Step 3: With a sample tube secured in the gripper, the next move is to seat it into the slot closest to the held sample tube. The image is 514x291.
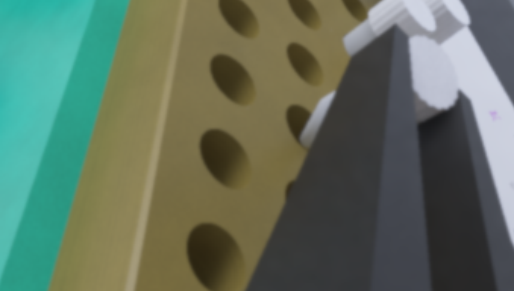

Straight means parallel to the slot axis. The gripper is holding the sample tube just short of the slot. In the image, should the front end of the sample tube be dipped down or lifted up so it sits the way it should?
down
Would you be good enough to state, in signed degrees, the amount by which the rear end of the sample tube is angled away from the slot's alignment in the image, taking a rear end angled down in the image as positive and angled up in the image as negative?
+5°
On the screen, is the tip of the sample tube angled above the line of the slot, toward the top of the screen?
Yes
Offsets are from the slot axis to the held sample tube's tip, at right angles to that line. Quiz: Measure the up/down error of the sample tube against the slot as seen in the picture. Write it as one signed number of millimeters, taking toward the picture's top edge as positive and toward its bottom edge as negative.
-2.2 mm
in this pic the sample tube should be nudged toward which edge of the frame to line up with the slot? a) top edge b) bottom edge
a
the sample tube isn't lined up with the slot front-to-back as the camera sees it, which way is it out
forward, toward the camera
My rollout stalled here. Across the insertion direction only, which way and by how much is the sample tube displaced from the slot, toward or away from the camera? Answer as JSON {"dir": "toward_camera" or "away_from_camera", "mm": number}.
{"dir": "toward_camera", "mm": 4.7}
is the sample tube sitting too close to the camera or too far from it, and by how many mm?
too close to the camera, 4.7 mm
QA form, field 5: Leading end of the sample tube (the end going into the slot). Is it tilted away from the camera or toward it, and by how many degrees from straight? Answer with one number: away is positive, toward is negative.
17°
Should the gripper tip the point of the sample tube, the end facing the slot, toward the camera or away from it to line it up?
Toward the camera
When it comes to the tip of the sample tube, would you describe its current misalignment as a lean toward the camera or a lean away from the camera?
Away
